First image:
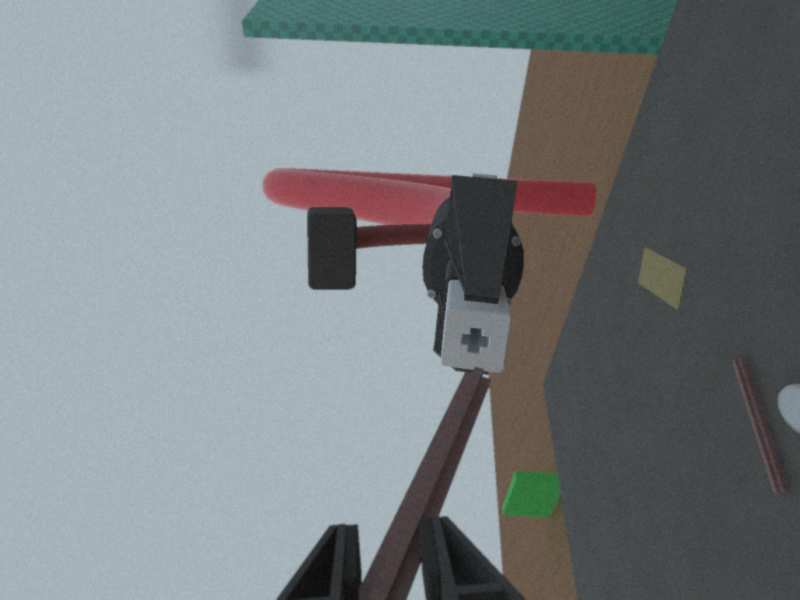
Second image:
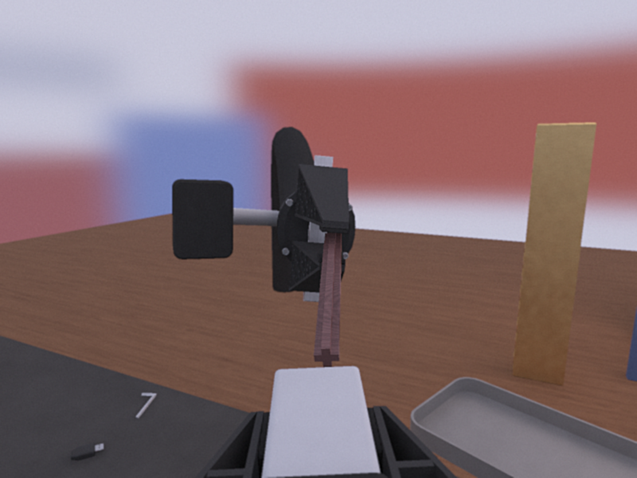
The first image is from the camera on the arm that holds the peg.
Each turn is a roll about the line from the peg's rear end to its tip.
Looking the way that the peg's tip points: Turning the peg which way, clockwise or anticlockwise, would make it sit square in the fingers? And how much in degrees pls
9 degrees anticlockwise
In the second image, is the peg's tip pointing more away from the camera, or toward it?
toward
